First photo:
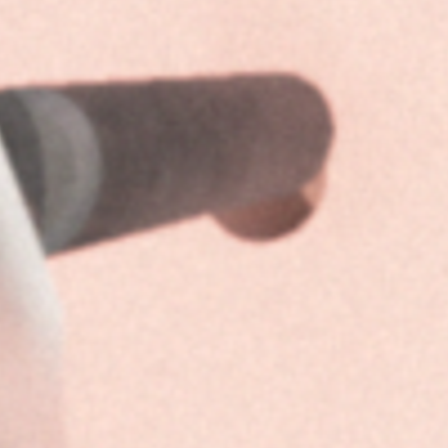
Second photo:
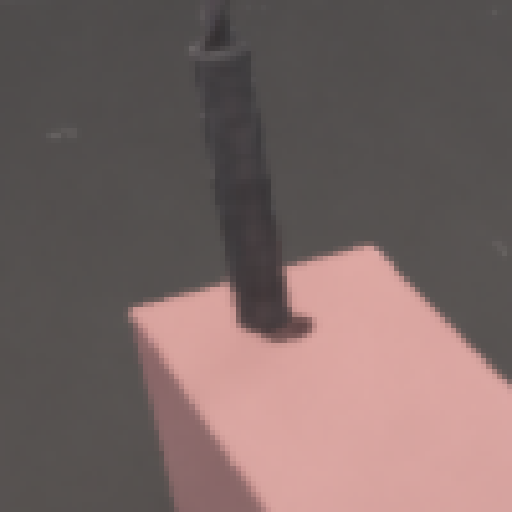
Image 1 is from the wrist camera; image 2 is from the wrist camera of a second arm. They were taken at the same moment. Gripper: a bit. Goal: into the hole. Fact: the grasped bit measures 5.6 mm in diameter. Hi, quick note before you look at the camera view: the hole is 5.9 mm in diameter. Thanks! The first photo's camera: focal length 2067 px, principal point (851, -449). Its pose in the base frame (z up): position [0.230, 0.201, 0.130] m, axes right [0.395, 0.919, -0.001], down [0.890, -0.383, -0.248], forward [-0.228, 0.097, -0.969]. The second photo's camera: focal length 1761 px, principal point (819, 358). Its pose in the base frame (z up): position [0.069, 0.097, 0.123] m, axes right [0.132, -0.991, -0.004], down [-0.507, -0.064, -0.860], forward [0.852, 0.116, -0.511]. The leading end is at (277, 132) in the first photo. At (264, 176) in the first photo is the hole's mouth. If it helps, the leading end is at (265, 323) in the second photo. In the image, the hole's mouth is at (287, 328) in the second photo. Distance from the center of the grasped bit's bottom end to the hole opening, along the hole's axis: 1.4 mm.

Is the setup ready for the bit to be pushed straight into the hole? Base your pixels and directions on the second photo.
Not yet. Shift the bit 2.1 mm to the right and 0.6 mm away from the viewer. Then push it straight in.

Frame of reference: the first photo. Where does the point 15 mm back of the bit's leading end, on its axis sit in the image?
(170, 150)

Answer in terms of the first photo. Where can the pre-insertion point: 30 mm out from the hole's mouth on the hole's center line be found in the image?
(6, 218)

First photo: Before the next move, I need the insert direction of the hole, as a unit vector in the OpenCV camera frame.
[0.00, 0.25, 0.97]

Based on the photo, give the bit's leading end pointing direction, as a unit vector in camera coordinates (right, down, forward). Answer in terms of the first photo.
[0.01, 0.23, 0.97]

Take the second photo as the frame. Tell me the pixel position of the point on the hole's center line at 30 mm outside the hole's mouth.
(238, 61)

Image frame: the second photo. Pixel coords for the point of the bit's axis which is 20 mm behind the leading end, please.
(236, 147)

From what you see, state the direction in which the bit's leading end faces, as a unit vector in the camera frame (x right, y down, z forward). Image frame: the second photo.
[-0.01, 0.87, 0.50]

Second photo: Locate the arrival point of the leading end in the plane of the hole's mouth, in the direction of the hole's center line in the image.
(267, 334)

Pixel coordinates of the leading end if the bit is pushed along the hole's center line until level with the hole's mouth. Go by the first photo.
(285, 132)
